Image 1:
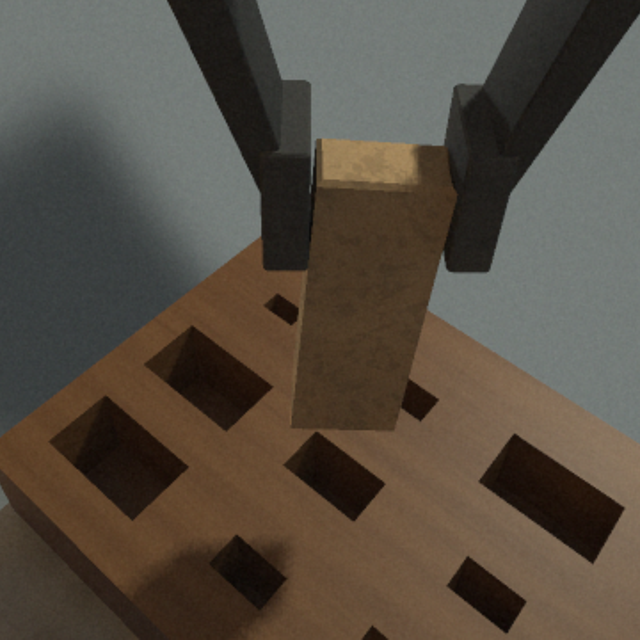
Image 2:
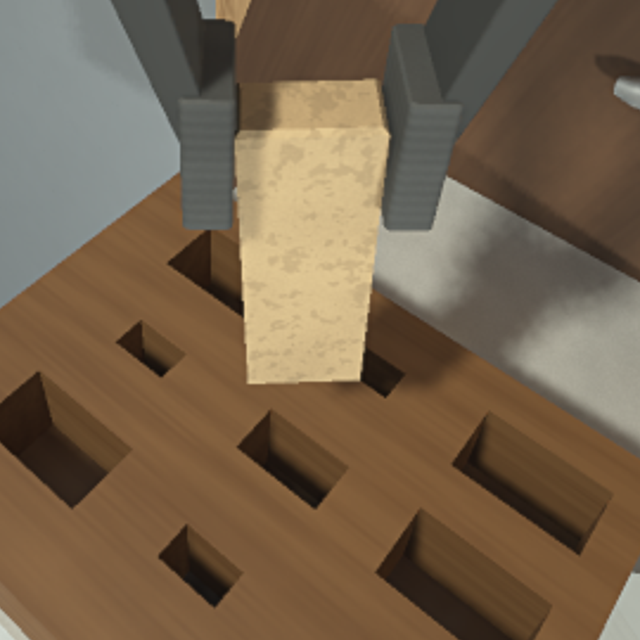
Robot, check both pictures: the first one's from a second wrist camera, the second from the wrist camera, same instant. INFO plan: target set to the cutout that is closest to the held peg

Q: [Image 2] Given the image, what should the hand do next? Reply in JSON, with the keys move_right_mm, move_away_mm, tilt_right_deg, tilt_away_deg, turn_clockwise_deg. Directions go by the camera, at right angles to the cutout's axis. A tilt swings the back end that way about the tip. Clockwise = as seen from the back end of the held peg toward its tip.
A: {"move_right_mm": 0.6, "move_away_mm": -3.8, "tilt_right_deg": 3, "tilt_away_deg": 2, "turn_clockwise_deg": 41}
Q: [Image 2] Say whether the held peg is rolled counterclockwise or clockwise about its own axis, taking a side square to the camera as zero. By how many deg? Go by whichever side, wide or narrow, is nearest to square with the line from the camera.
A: 5° counterclockwise
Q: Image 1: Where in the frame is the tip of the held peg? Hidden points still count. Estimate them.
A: [341, 407]
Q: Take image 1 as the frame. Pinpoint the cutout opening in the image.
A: [334, 474]
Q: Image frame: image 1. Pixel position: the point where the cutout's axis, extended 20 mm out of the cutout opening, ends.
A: [337, 439]
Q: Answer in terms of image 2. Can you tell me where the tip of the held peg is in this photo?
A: [302, 357]
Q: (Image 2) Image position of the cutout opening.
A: [292, 457]
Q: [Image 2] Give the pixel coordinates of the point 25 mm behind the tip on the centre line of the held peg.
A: [304, 296]
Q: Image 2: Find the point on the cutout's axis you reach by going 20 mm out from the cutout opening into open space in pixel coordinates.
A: [297, 419]
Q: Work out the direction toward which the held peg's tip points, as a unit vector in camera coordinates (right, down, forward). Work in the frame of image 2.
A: [0.00, 0.69, 0.72]
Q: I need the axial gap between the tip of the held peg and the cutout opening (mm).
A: 42.3
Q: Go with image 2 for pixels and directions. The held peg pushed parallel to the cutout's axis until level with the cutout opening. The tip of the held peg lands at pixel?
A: [291, 444]
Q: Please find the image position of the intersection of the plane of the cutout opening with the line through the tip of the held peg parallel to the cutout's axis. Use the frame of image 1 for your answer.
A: [334, 486]
